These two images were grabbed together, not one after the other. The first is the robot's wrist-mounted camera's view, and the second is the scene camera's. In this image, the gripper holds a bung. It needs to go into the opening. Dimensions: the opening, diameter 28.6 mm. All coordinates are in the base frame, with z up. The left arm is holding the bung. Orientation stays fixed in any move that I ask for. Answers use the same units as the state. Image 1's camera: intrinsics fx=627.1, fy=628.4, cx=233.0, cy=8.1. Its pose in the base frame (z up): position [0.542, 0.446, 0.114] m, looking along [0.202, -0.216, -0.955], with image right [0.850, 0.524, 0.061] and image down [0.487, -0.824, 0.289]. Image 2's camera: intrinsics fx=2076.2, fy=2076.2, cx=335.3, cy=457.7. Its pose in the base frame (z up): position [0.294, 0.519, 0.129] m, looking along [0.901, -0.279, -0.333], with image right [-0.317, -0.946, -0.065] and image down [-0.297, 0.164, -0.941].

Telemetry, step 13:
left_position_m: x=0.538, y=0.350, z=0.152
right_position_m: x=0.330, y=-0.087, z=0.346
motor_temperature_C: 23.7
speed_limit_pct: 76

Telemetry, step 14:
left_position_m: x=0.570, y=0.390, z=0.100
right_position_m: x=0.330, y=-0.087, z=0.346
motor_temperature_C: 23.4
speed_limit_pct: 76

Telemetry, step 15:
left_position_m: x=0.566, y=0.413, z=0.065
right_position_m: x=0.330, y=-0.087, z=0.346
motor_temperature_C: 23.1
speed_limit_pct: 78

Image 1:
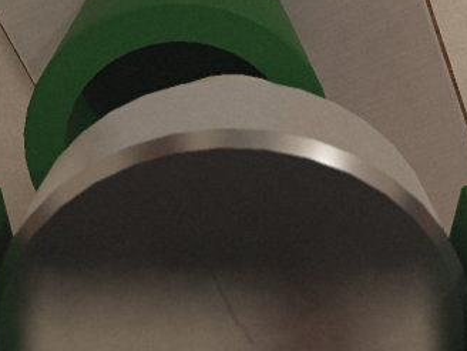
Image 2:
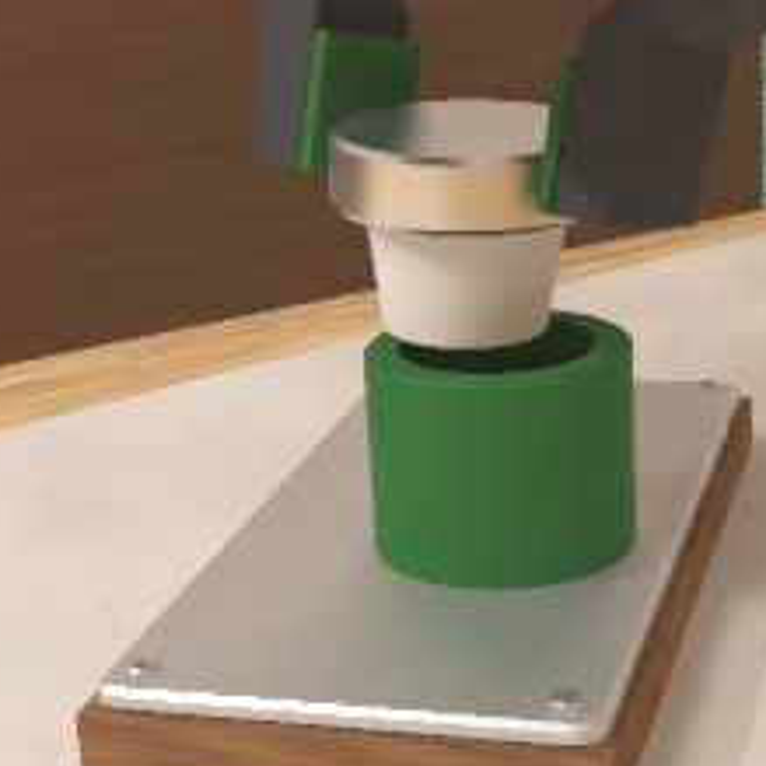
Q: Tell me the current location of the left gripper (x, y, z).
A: x=0.566, y=0.413, z=0.065
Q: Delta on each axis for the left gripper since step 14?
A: x=-0.004, y=0.023, z=-0.035
